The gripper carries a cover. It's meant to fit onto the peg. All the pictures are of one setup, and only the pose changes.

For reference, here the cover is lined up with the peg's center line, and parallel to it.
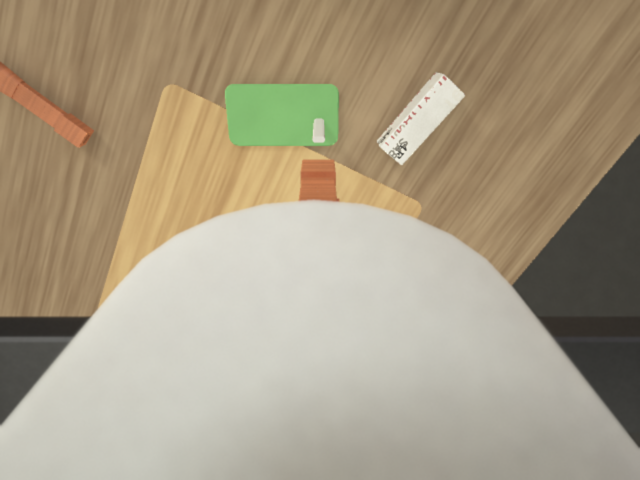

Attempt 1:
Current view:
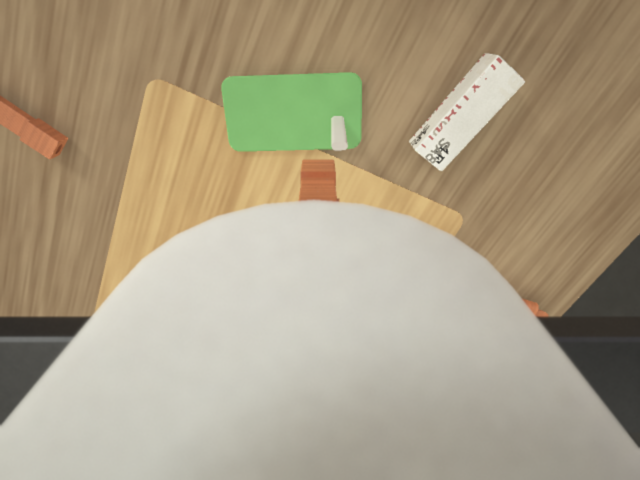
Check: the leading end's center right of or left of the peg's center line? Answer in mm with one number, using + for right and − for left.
-9.1
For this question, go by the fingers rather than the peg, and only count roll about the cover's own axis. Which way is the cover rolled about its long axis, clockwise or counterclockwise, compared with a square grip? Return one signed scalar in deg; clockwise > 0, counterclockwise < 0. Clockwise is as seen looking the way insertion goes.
0.0
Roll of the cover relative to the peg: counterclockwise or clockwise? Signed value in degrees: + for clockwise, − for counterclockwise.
1.9
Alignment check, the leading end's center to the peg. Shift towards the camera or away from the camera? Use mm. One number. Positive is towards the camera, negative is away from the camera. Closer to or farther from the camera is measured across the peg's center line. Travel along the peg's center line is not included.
8.5
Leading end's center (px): (318, 171)
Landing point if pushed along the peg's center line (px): (318, 164)
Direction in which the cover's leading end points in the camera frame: [0.00, -0.44, 0.90]

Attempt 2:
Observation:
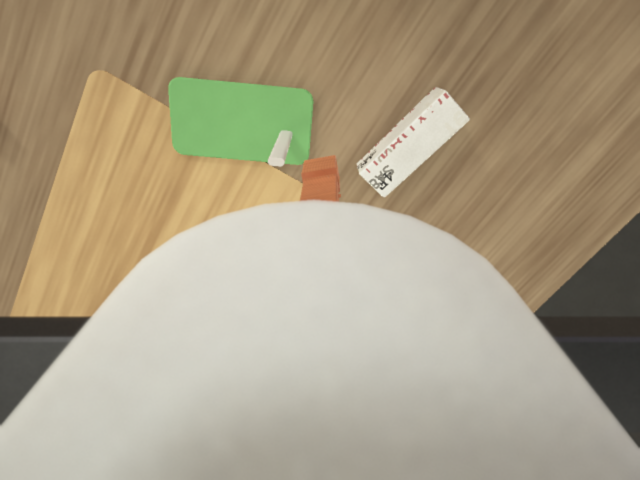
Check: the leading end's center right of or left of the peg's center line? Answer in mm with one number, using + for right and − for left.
19.7
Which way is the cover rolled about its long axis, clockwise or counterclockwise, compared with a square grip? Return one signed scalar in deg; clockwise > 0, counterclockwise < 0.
-10.8
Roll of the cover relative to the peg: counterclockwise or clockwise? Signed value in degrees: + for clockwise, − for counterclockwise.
-15.9
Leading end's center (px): (321, 169)
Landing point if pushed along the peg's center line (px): (321, 168)
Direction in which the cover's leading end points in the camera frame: [0.02, -0.45, 0.89]

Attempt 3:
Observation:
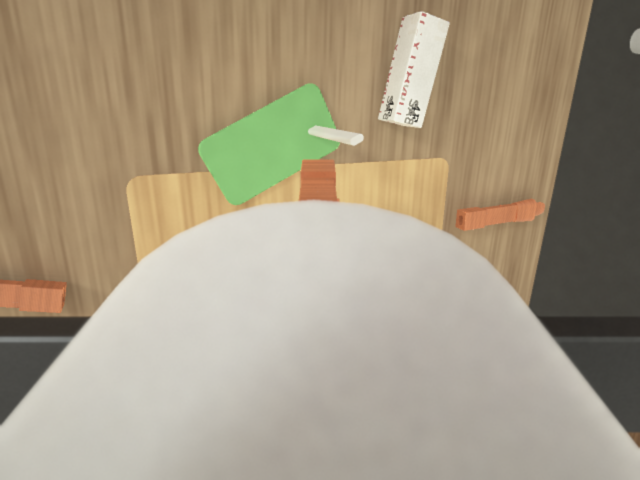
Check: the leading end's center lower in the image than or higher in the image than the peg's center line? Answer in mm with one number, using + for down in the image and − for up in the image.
18.1
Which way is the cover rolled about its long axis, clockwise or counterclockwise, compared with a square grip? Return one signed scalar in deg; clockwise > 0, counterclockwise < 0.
0.0
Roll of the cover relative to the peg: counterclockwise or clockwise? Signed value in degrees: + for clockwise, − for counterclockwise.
24.6
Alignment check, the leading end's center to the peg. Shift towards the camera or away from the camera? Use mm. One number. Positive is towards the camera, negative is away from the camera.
-17.8
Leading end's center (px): (318, 171)
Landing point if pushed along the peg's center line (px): (310, 167)
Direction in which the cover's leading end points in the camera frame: [0.00, -0.44, 0.90]

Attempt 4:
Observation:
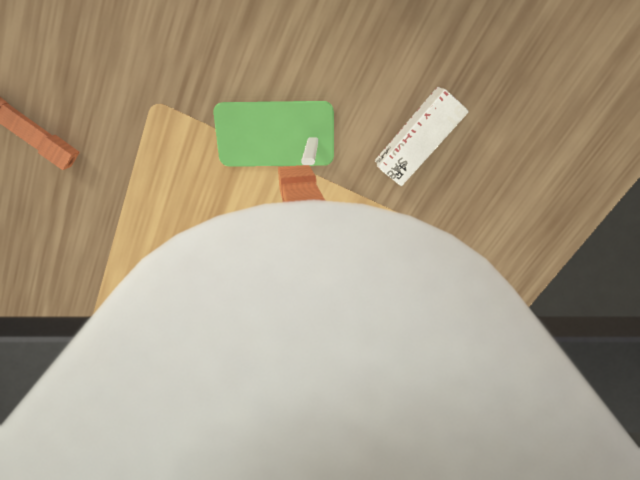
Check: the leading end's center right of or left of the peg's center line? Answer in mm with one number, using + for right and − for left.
-3.4
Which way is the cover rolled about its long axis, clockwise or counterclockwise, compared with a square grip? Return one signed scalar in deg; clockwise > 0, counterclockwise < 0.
-2.4
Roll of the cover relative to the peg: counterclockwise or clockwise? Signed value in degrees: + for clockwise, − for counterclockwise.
-1.5
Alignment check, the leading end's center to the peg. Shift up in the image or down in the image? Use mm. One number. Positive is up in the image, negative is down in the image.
-3.2
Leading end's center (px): (294, 177)
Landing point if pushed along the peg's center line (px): (301, 155)
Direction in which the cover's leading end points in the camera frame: [-0.16, -0.39, 0.91]

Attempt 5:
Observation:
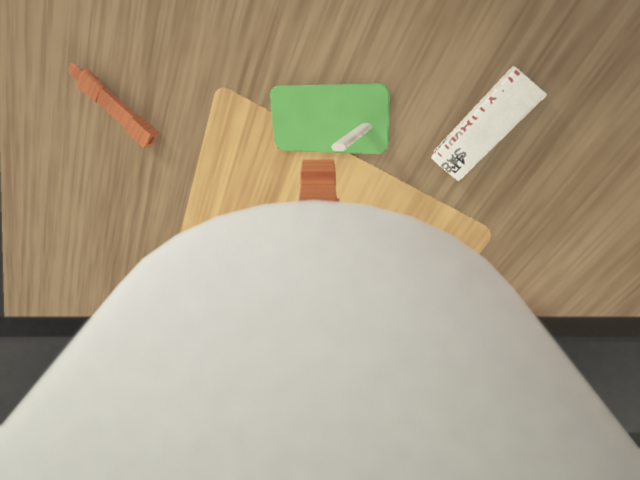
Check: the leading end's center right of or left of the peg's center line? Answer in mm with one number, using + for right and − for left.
0.8
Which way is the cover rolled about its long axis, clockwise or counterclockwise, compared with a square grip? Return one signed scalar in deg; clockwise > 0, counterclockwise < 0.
0.0
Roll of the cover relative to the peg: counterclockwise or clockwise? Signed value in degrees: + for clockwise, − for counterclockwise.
2.8
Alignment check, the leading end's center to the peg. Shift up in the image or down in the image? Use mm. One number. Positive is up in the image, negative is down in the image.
3.2
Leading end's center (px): (318, 171)
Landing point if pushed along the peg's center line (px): (339, 153)
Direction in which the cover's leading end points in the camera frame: [0.00, -0.44, 0.90]

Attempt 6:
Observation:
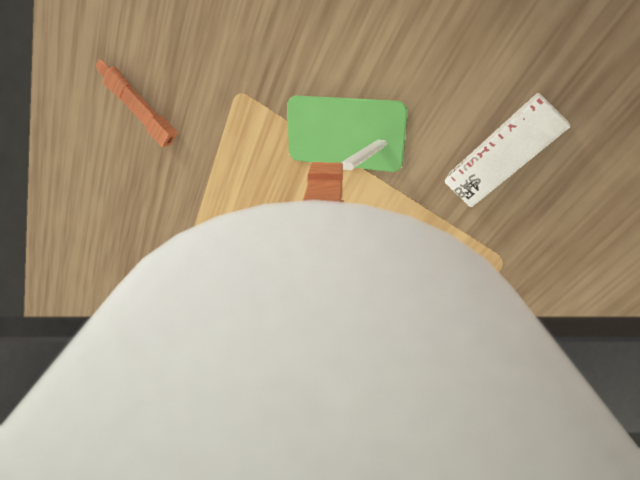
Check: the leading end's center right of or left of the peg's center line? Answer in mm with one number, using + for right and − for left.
0.1
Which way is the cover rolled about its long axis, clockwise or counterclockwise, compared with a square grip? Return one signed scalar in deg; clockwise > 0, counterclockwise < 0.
0.2
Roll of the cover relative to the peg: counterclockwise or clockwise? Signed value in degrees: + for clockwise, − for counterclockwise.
0.0
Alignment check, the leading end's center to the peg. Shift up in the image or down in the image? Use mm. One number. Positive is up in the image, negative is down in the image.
-2.3
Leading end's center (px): (326, 173)
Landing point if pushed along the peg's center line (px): (346, 161)
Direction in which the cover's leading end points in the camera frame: [0.06, -0.42, 0.91]

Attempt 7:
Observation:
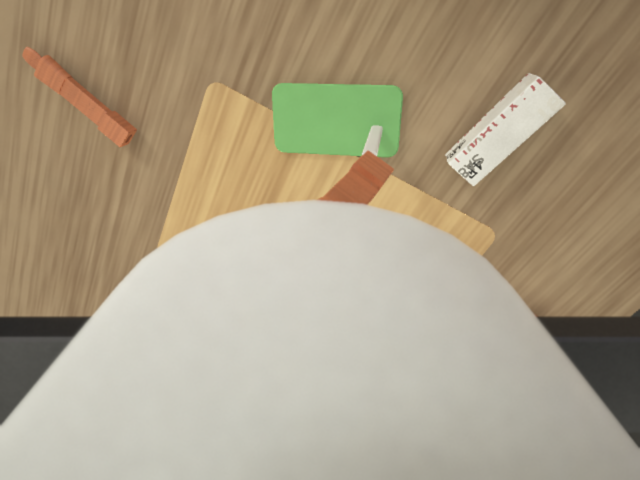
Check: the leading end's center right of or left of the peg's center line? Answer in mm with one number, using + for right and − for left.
3.6
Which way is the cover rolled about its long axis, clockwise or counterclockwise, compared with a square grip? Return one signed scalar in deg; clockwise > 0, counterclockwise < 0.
30.2
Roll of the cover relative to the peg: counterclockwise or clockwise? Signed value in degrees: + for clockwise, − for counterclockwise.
30.7
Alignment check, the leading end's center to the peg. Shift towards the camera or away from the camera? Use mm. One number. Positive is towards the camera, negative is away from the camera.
-1.0
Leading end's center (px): (374, 168)
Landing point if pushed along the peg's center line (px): (377, 154)
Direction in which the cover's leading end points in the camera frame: [0.36, -0.44, 0.82]
